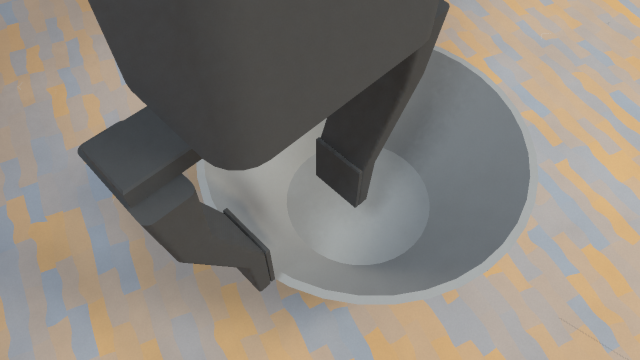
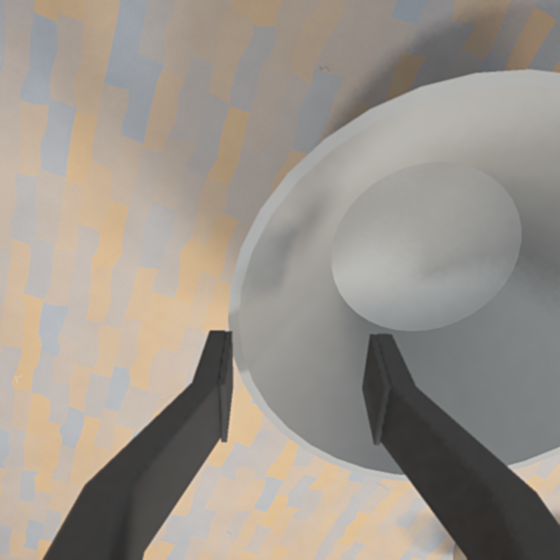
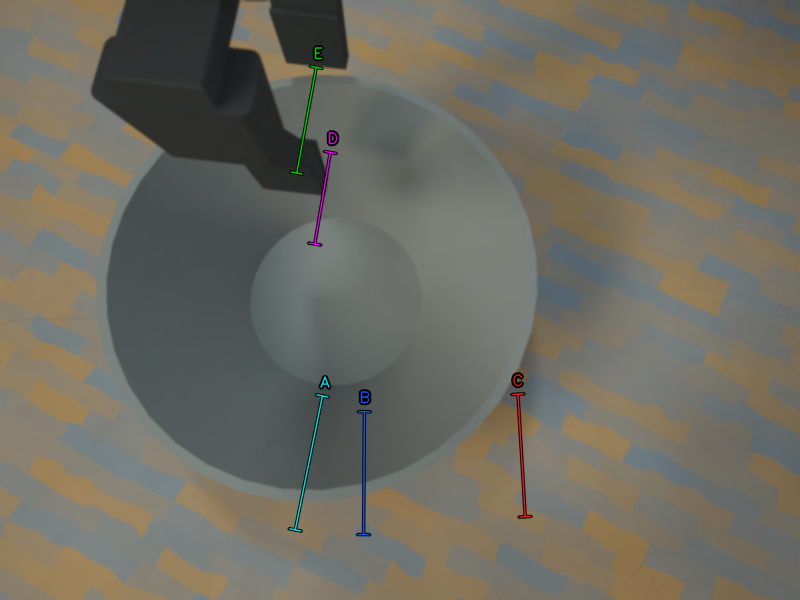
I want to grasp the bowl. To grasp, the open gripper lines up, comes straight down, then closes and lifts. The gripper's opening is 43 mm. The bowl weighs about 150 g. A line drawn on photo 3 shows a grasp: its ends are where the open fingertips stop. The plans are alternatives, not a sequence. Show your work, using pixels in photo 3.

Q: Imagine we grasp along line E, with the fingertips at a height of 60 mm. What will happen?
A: Open fingertips: [296, 173] and [316, 67]
Way in: clear.
Between the pads: nothing. They close 5 mm short of it.
Answer: The fingers miss it, and close on air.

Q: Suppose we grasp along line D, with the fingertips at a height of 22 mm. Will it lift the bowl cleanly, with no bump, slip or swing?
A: Open fingertips: [314, 244] and [330, 152]
Way in: a finger hits the bowl at [294, 90].
Answer: No.
